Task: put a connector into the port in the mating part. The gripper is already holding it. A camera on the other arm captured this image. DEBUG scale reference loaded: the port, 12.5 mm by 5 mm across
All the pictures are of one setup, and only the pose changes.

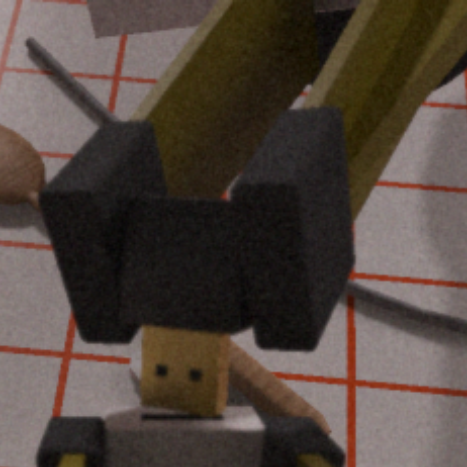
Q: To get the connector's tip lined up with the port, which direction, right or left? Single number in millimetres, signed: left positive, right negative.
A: 0.1
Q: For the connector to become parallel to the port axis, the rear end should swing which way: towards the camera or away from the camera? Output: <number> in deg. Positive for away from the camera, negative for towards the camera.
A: 2
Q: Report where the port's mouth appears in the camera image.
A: (181, 417)
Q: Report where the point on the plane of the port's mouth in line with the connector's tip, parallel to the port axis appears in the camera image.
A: (182, 423)

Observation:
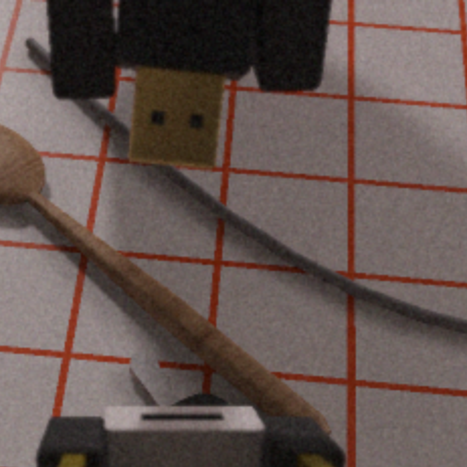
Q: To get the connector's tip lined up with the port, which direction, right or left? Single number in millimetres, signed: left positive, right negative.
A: -2.1
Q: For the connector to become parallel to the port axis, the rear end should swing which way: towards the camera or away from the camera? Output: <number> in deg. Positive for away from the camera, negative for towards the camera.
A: -2
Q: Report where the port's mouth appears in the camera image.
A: (181, 417)
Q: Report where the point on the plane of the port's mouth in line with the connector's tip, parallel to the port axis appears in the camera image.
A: (167, 415)

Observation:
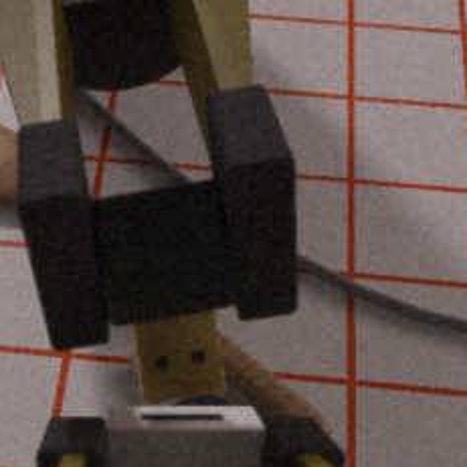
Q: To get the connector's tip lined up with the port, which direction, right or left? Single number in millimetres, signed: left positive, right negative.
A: 0.2
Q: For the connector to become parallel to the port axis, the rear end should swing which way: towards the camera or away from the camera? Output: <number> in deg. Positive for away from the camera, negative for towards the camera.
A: 1
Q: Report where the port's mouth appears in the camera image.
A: (181, 417)
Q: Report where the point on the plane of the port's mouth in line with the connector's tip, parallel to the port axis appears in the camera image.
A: (183, 420)

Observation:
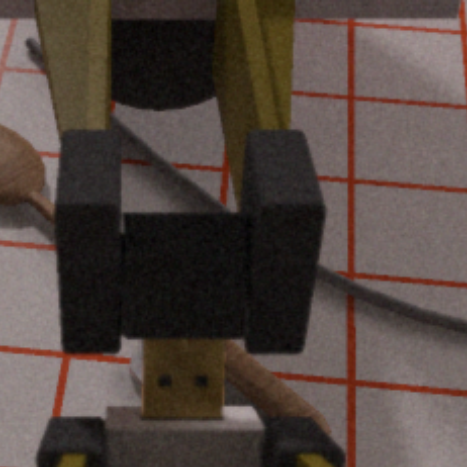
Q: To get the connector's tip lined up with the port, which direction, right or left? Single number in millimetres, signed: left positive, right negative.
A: 0.0
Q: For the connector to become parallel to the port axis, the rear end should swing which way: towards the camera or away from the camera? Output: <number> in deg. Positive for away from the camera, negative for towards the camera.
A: 0
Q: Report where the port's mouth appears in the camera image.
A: (181, 417)
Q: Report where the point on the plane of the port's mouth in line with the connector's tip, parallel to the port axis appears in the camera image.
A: (181, 417)

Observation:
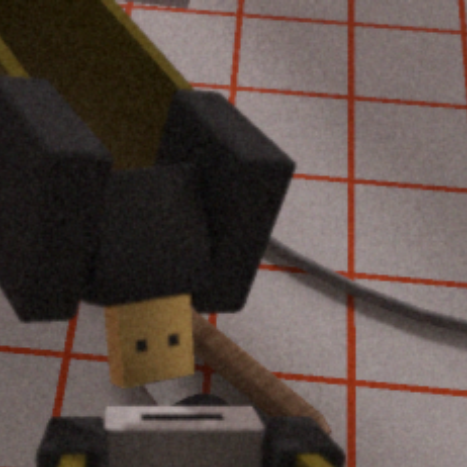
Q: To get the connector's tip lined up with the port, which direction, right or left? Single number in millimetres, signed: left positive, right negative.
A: -4.4
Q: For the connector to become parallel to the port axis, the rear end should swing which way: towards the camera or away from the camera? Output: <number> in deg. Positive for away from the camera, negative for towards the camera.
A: 2
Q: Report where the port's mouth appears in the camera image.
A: (181, 417)
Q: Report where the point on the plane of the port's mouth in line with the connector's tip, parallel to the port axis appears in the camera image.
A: (152, 419)

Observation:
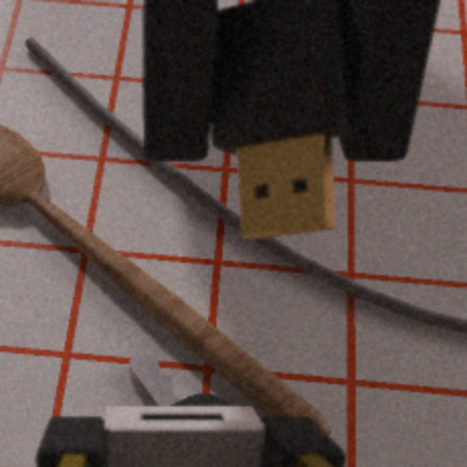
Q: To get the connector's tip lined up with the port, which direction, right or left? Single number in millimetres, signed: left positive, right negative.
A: 14.2
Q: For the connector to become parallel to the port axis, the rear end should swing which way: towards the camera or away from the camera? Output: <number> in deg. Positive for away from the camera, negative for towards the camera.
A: -8
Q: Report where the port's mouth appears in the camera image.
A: (181, 417)
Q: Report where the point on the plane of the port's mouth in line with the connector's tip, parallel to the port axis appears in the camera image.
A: (278, 426)

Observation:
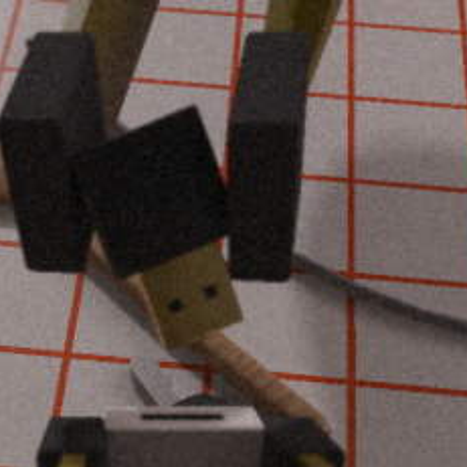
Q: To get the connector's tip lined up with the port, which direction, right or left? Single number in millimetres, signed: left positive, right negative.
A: 2.9
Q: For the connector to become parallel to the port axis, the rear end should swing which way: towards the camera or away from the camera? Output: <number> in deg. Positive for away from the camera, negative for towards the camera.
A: 6
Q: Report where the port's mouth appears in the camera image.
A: (181, 417)
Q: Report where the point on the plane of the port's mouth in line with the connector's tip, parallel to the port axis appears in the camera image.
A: (201, 420)

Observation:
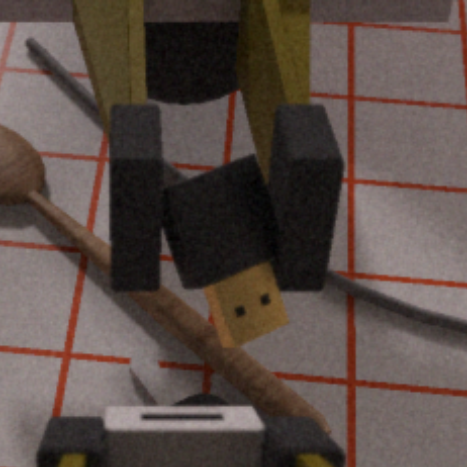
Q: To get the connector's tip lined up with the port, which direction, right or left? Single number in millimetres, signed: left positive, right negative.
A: 11.7
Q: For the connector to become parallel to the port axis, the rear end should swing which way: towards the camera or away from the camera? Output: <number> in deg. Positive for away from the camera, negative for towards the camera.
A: 3
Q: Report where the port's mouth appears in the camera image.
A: (181, 417)
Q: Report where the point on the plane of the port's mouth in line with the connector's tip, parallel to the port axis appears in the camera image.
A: (254, 378)
